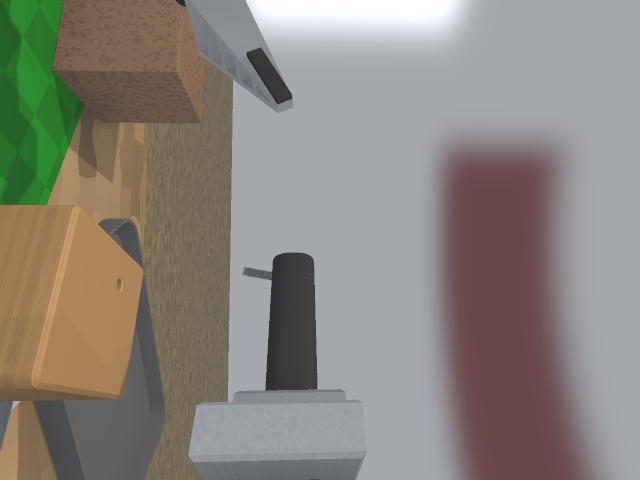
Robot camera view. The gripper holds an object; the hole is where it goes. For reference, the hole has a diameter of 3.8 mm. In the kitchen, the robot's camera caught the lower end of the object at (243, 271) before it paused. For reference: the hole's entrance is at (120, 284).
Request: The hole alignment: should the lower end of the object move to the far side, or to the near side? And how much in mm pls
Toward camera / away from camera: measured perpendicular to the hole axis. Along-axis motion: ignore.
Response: near side, 4.1 mm

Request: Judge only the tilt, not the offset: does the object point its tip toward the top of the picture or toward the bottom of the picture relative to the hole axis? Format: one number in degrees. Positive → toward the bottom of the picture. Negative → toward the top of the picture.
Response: -10

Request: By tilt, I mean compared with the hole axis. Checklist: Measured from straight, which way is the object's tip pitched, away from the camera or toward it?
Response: The tip is pitched 13° toward the camera.

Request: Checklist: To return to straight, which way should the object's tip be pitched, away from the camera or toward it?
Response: The tip should be pitched 13° away from the camera.

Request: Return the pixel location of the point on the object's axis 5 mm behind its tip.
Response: (258, 273)

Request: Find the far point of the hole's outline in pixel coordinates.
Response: (122, 284)

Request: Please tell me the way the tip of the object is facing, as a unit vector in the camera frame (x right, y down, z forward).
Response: [-0.95, -0.20, -0.25]

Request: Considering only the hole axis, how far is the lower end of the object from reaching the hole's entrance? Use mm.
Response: 36.8 mm

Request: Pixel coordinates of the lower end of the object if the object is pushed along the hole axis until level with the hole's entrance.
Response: (126, 271)

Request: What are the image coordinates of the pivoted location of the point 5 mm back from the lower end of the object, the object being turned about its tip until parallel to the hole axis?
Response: (259, 270)

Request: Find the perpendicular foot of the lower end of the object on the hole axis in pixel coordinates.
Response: (241, 284)
